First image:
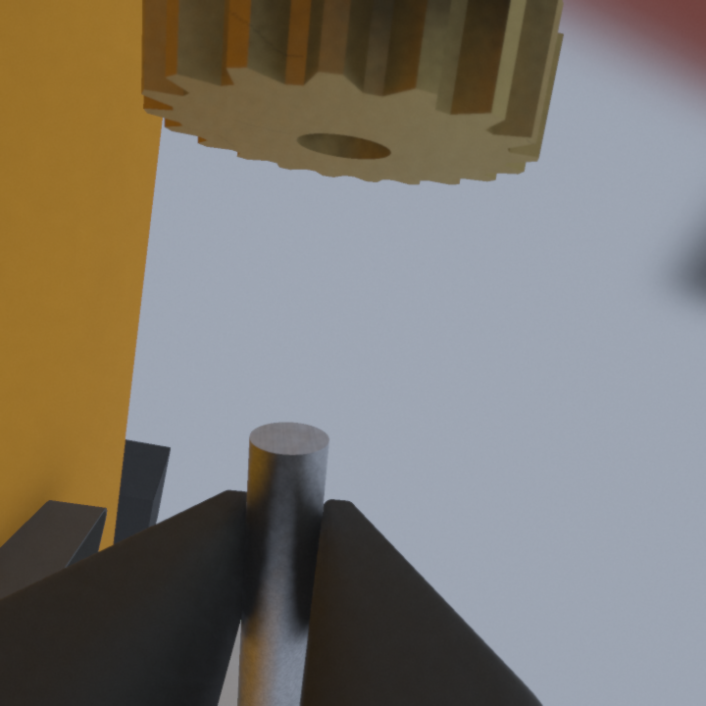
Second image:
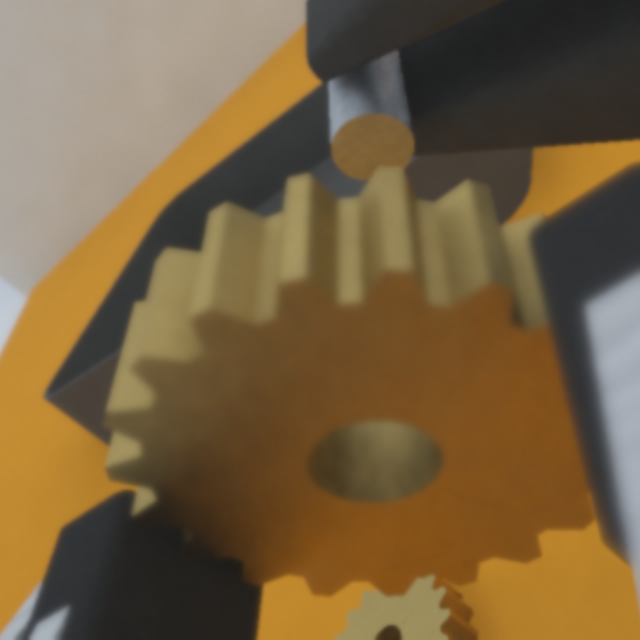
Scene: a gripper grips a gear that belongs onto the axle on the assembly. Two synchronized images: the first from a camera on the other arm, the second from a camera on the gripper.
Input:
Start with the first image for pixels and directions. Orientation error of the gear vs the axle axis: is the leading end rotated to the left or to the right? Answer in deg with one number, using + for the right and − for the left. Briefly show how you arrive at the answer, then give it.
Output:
Leading end at (344, 147)
10 mm back along its center line: (357, 21)
If it were straight, that would be at (355, 20)
The difference has a component of 2.7 px to the right
At about 11.74 px/mm, that's 2.7 / 11.74 = 0.2 mm
Its tail end leans asin(0.2 / 10) = 1° that way, so its leading end points to the left
=> -1
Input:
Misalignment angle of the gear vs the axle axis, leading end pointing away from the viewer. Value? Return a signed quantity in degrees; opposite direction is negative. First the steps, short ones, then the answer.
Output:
Leading end at (344, 147)
10 mm back along its center line: (357, 21)
If it were straight, that would be at (355, 20)
The difference has a component of 1.0 px away from the viewer
At about 5.69 px/mm, that's 1.0 / 5.69 = 0.2 mm
Its tail end leans asin(0.2 / 10) = 1° that way, so its leading end points toward the viewer
=> -1
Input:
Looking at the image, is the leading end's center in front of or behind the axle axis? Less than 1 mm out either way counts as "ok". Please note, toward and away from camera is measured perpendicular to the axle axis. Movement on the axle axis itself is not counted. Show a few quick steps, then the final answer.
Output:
The first image: leading end at (344, 147), axle at (289, 437)
The second image: leading end at (370, 355), axle at (372, 148)
Let g be the gap along the axis, d the offset away from the first image's camera, and s the offset to the right in the first image
s ≈ 3.1 mm
In the first image it looks 26.1 mm out along the axis: 0.91 g + 0.4 d - 0.01 s = 26.1
In the second image it looks -1.7 mm across the axis (right is positive): -0.87 d - 0.5 s = -1.7
Solving: g = 28.6 mm, d = 0.2 mm
=> ok
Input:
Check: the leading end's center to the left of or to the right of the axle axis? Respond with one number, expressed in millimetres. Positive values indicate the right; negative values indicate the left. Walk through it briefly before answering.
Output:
Leading end at (344, 147), axle at (289, 437)
Gap along the axis ≈ 28.5 mm
Pushed straight on, it lands at (318, 438)
Its miss has a component of 29.0 px to the right
Scale that way ≈ 9.49 px/mm
Offset = 29.0 / 9.49 = 3.1 mm
=> 3.1
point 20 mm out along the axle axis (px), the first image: (303, 240)
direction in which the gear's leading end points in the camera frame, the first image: [-0.12, 0.97, 0.23]
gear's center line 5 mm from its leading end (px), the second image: (373, 414)
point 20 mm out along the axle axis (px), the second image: (387, 292)
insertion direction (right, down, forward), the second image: [-0.06, -0.60, 0.80]
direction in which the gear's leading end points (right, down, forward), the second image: [-0.04, -0.59, 0.80]
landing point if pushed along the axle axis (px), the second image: (353, 129)
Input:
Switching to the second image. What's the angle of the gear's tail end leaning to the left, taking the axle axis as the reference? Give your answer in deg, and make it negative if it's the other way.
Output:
2
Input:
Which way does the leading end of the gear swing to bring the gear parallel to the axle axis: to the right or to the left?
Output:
left
